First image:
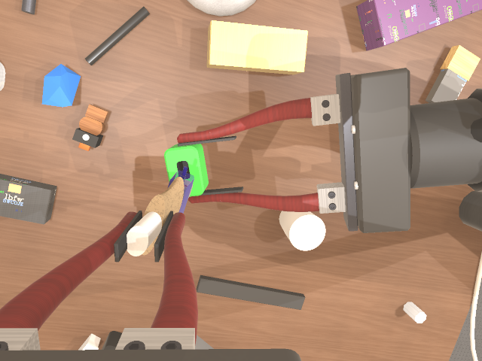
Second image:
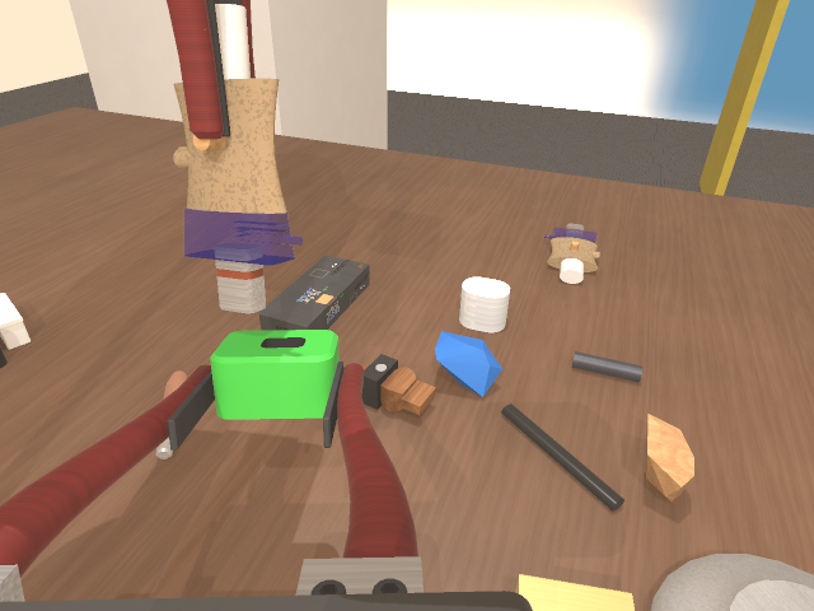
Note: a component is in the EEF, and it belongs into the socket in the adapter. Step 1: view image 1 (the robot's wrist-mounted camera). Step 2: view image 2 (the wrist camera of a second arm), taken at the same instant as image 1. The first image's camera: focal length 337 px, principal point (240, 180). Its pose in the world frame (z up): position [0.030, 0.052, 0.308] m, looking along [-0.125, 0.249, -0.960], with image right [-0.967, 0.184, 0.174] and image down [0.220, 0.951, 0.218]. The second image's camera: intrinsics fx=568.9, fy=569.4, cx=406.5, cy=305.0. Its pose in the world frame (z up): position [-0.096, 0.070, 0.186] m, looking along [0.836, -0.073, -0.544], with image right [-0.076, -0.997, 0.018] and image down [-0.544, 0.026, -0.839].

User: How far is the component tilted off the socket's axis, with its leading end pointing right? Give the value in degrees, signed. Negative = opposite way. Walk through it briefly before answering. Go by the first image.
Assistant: Leading end at (185, 189)
50 mm back along its center line: (157, 218)
If it were straight, that would be at (161, 218)
The difference has a component of 3.6 px left
At about 1.99 px/mm, that's 3.6 / 1.99 = 1.8 mm
Its tail end leans asin(1.8 / 50) = 2° that way, so its leading end points right
Answer: 2
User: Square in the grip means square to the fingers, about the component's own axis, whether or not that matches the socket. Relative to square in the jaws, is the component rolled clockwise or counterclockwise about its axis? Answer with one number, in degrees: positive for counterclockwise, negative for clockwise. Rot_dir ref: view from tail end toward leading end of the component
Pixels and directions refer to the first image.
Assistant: -17
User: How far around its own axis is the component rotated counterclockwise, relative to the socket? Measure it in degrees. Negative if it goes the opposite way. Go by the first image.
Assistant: -27
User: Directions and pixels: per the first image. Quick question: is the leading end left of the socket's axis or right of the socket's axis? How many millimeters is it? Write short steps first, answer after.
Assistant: Leading end at (185, 189), socket at (183, 170)
Gap along the axis ≈ 11.4 mm
Pushed straight in, it lands at (189, 184)
Its miss has a component of 5.8 px right
Scale that way ≈ 1.48 px/mm
Offset = 5.8 / 1.48 = 3.9 mm
Answer: 3.9 mm right
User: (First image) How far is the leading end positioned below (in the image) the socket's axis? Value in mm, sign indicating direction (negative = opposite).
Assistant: 9.5
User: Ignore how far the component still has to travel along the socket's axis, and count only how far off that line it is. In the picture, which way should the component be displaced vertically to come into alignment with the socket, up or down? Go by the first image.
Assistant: Up
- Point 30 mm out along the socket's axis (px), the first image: (170, 182)
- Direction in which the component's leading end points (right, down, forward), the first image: [0.12, -0.27, 0.96]
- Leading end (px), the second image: (243, 308)
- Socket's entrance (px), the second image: (283, 342)
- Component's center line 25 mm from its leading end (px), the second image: (235, 217)
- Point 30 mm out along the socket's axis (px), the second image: (275, 239)
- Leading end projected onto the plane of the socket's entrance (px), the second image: (246, 346)
